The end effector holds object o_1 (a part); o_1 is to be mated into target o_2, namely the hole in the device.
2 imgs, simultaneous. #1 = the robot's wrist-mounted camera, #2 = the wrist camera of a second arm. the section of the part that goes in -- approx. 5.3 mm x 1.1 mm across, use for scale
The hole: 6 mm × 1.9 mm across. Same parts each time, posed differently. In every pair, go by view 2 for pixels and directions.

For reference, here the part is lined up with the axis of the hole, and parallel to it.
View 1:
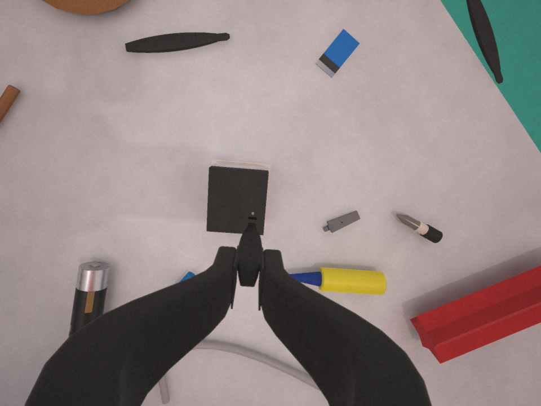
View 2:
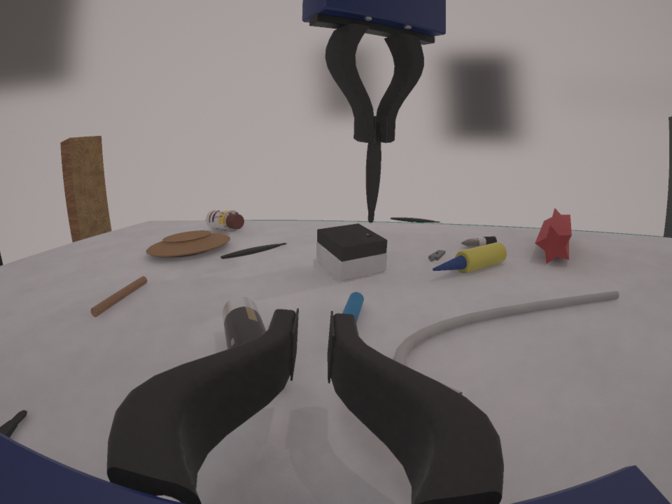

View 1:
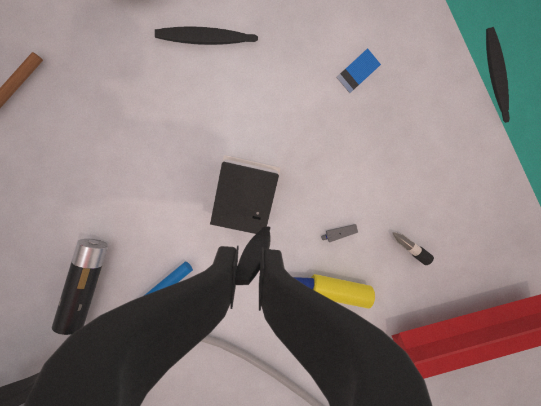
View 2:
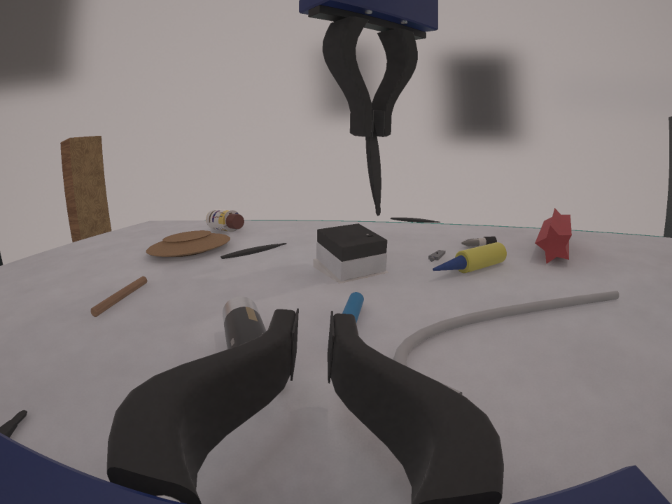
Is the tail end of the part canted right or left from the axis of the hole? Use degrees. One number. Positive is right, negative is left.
-8
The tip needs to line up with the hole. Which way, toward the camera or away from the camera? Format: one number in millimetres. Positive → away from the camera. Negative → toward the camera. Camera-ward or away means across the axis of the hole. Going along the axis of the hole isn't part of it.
-4
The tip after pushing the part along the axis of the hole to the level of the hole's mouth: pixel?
(377, 234)
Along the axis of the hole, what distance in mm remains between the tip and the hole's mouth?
17 mm

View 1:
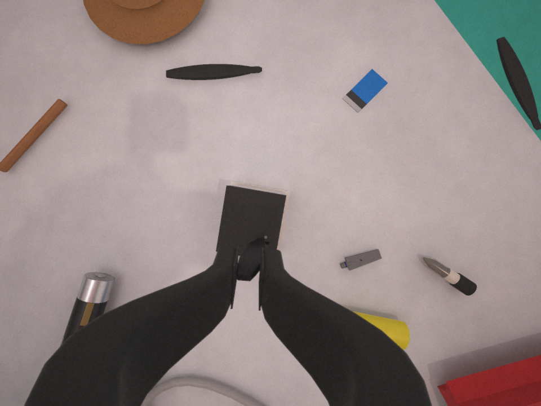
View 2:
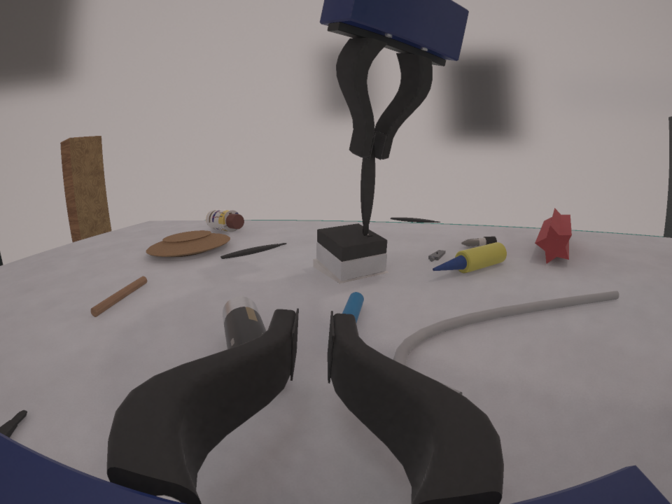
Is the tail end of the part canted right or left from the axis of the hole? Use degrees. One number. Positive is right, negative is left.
0
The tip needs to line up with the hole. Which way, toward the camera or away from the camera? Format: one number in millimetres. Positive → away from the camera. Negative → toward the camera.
0
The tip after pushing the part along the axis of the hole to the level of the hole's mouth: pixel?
(365, 235)
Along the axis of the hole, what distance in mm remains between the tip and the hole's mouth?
0 mm

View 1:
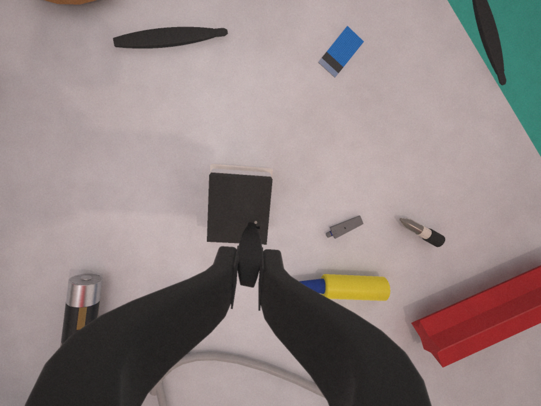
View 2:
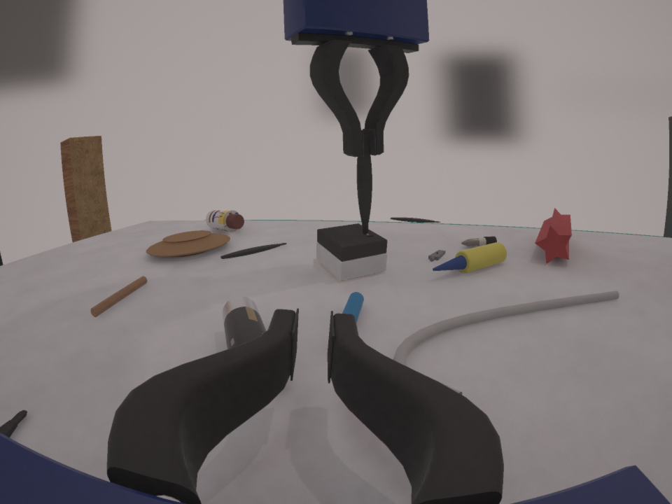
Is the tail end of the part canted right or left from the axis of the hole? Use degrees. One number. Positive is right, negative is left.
-3
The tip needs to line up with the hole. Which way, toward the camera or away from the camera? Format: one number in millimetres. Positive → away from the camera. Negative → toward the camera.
-1
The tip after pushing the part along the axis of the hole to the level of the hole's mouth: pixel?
(365, 235)
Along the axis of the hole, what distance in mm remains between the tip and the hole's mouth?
1 mm
